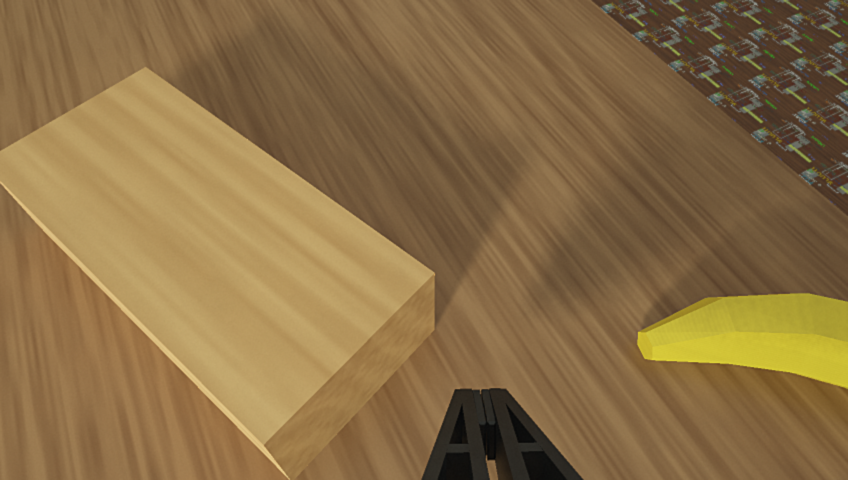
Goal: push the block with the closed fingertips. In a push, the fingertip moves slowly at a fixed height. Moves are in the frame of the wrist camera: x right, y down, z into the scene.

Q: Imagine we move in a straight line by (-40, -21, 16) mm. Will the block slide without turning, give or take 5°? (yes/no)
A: yes
